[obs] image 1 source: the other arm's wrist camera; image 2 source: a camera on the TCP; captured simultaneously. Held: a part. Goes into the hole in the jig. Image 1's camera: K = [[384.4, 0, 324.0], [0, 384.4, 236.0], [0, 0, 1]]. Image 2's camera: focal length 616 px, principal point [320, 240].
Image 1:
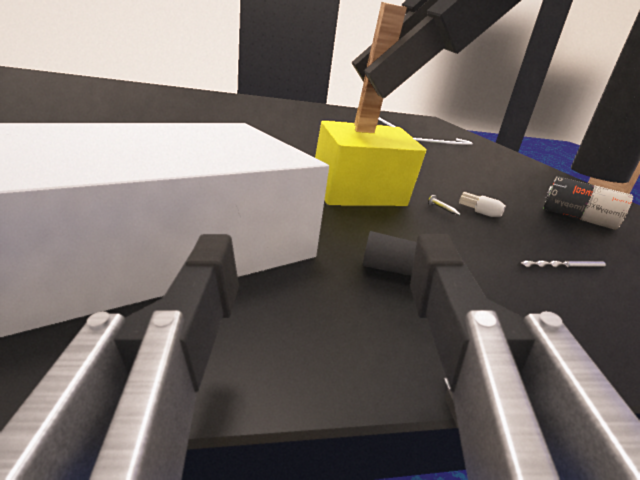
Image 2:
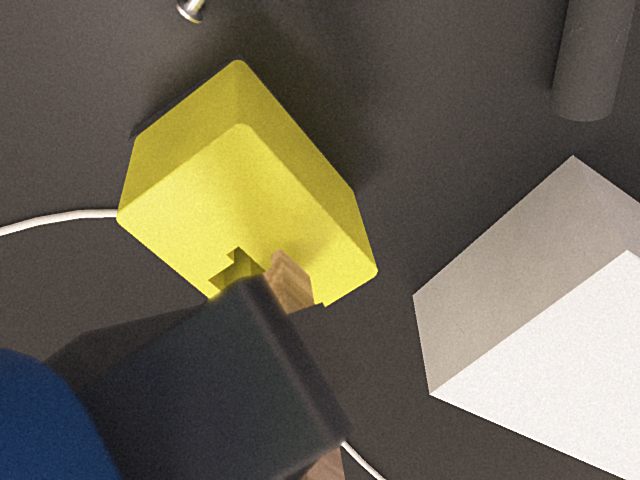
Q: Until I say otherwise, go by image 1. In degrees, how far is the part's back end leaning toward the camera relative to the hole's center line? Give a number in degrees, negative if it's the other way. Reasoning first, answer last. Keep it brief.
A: If it were straight, the part would be seen about 73° from end-on
It's seen about 73° from end-on
Its back end leans 73 - 73 = 0°
So: 0
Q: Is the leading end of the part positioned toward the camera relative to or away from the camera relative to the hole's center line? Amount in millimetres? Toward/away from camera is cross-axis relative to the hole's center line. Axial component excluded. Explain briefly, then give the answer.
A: Image 1: tip at [361, 128], hole at [362, 129]
Image 2: tip at [276, 275], hole at [235, 274]
Let g be the gap along the axis, d the offset away from image 1's camera, and s the offset to the right in image 1
s ≈ -0.5 mm
In image 1 it looks 0.2 mm out along the axis: 0.96 g + 0.29 d = 0.2
In image 2 it looks 13.5 mm across the axis (right is positive): -0.97 d - 0.25 s = 13.5
Solving: g = 4.4 mm, d = -13.8 mm
So: Toward, 13.8 mm
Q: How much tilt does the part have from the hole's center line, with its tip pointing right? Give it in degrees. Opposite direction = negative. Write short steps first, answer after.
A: Tip at [361, 128]
50 mm back along its center line: [377, 61]
If it were straight, that would be at [377, 61]
The difference has a component of 0.0 px right
At about 1.39 px/mm, that's 0.0 / 1.39 = 0.0 mm
Its back end leans asin(0.0 / 50) = 0° that way
So: 0
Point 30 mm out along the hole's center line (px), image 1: [371, 92]
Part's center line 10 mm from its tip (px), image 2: [278, 295]
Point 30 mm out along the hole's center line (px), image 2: [236, 339]
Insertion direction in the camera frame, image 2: [-0.12, -0.59, 0.79]
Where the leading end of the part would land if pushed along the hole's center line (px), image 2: [275, 266]
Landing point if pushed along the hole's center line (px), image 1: [360, 134]
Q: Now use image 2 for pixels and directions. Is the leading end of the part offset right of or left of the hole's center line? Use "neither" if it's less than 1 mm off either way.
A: Right
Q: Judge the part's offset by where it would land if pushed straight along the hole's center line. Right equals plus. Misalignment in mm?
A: 13.7 mm
